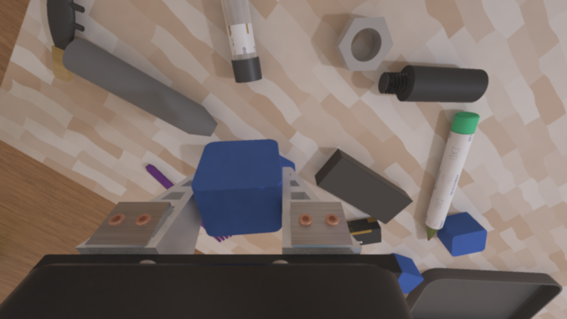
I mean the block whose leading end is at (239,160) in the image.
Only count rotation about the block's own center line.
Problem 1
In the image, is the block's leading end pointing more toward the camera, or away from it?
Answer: Toward

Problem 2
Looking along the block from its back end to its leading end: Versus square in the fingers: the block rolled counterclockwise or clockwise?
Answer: Clockwise
